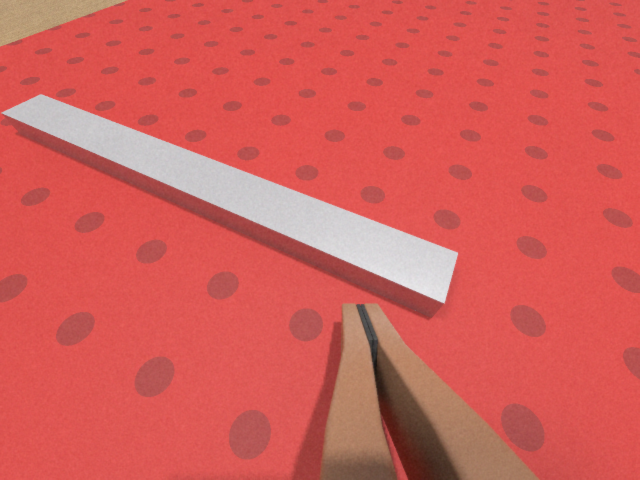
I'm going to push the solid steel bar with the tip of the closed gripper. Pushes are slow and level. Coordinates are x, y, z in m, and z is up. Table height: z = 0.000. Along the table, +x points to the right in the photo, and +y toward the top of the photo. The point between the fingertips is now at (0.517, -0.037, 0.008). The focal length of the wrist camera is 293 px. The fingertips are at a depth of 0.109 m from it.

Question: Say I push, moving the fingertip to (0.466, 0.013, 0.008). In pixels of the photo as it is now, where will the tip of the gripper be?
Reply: (241, 223)

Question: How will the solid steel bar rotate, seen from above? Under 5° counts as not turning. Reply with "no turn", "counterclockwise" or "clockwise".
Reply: no turn
